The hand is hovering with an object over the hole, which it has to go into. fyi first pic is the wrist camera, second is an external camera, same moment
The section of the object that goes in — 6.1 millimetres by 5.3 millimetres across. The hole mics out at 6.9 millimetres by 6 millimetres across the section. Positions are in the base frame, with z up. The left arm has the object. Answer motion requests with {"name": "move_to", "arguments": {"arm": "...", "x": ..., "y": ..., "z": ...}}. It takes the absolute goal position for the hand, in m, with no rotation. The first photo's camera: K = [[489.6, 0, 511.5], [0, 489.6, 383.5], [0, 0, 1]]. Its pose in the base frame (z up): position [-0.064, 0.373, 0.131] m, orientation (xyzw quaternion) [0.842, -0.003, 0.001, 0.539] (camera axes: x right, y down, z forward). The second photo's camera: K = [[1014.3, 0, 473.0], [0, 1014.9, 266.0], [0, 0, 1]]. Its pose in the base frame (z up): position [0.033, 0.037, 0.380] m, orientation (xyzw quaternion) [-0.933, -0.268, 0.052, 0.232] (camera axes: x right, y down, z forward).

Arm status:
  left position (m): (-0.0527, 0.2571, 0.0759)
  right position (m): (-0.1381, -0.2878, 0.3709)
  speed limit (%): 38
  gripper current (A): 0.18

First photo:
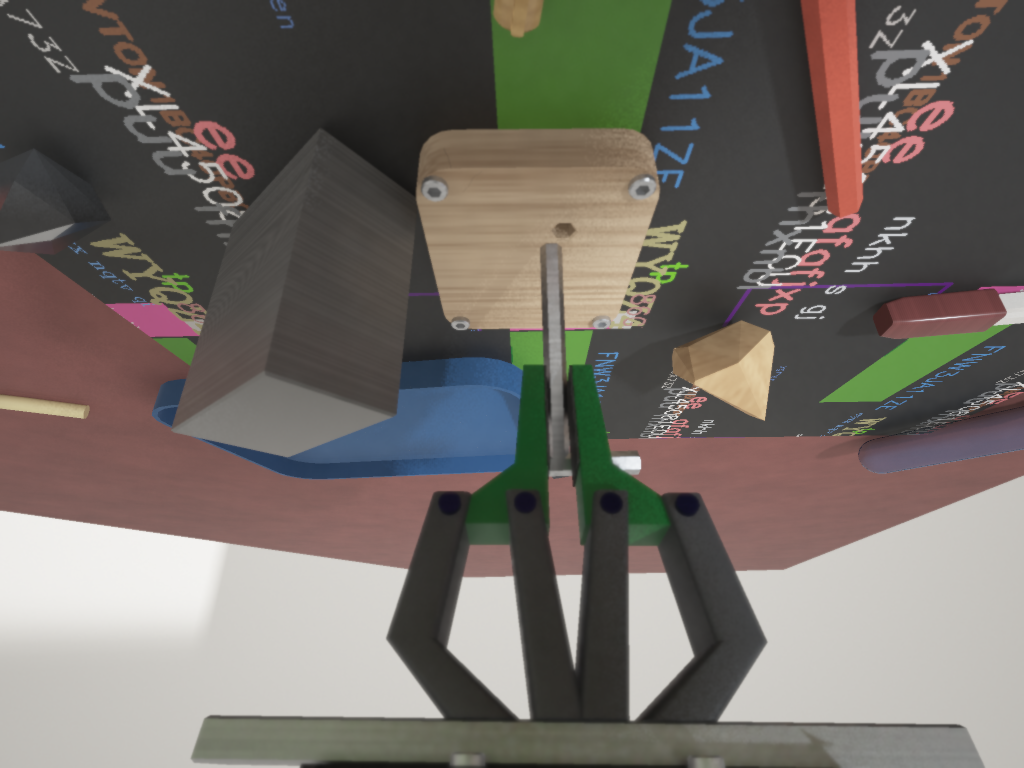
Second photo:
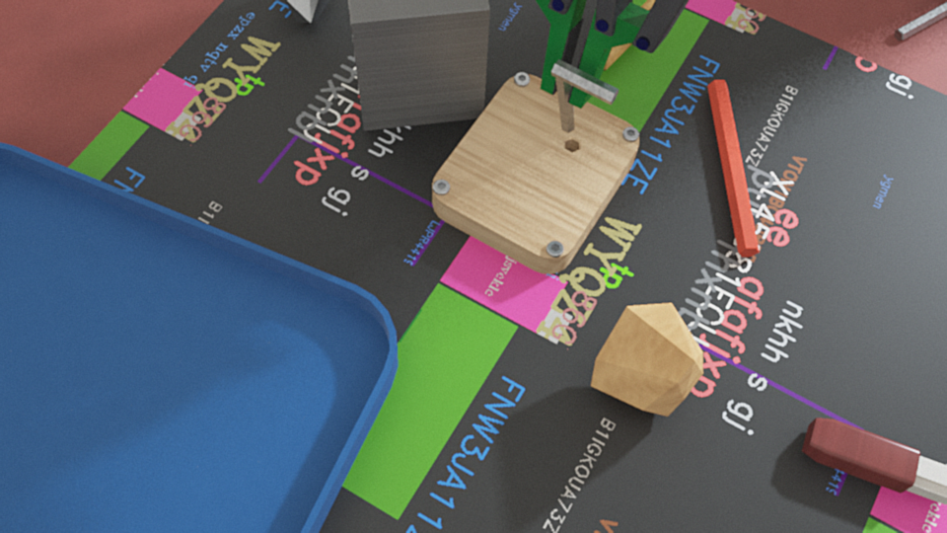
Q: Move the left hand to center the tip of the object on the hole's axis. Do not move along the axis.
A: {"name": "move_to", "arguments": {"arm": "left", "x": -0.0487, "y": 0.2547, "z": 0.0759}}
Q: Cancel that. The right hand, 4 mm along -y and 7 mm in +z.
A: {"name": "move_to", "arguments": {"arm": "right", "x": -0.1381, "y": -0.2918, "z": 0.3779}}
